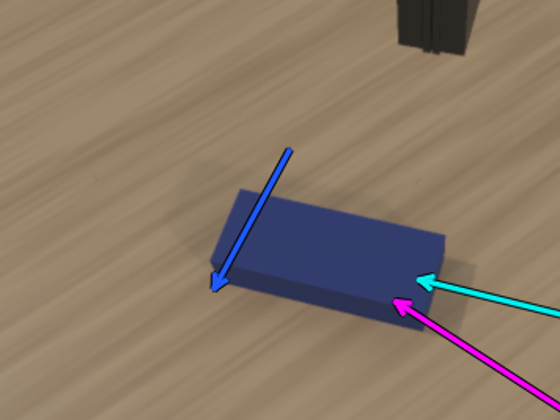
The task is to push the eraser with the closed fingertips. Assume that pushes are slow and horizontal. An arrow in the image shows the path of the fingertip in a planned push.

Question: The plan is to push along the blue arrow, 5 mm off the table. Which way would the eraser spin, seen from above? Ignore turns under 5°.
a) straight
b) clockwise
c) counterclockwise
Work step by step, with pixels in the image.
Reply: The push goes from (289, 150) to (214, 288).
In the image, it goes mostly down.
The center of mass is at (330, 259).
The push's line passes left of the center of mass.
Pushing down, left of the center of mass, turns it counterclockwise.
Answer: c
